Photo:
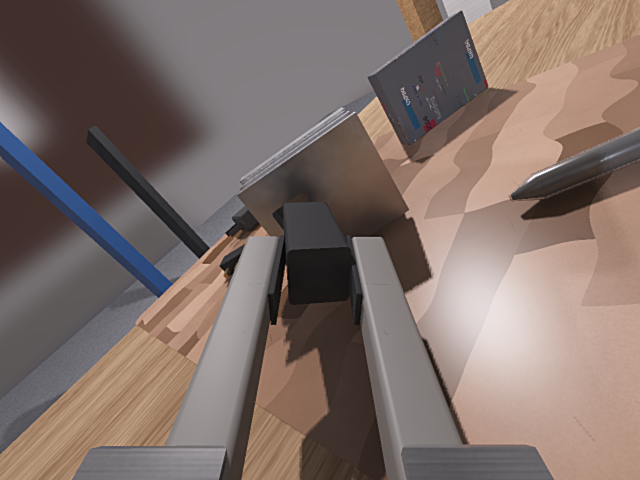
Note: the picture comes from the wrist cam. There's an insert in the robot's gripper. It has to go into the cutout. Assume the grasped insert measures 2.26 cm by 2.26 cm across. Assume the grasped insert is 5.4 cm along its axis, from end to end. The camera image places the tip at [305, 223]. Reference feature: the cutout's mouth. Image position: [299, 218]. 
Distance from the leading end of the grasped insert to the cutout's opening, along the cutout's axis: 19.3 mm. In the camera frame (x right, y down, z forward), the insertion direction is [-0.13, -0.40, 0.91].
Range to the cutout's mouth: 18.3 cm
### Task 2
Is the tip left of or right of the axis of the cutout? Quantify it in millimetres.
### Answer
Right, 2.9 mm
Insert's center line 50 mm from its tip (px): [317, 271]
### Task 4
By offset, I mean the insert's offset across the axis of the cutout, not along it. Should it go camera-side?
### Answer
No.
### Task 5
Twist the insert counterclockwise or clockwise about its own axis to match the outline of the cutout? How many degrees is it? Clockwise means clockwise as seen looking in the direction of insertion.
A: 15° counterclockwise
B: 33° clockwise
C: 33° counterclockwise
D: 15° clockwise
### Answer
C
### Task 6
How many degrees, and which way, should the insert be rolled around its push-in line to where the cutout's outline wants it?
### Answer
33° counterclockwise.
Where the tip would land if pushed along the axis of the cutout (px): [302, 211]
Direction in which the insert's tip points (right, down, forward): [-0.13, -0.40, 0.91]
